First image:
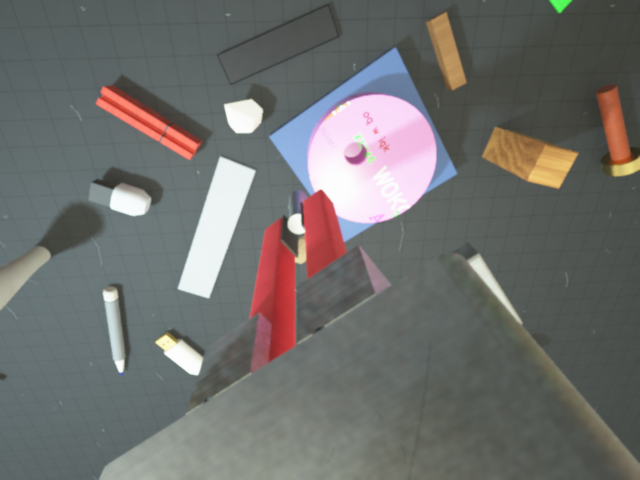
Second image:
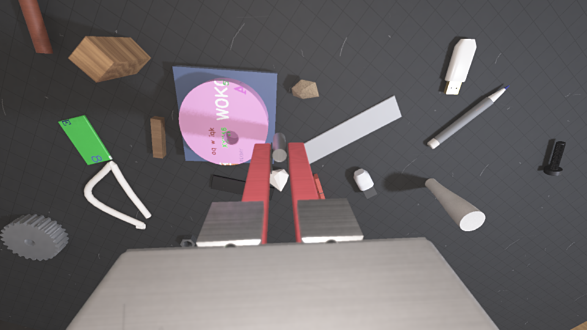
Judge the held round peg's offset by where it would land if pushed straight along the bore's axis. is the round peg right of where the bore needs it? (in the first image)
no

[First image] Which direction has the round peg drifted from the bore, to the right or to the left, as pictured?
It has drifted to the left.

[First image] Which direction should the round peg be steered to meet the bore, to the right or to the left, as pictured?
It should be steered to the right.

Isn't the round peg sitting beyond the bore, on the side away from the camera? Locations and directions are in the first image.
Yes
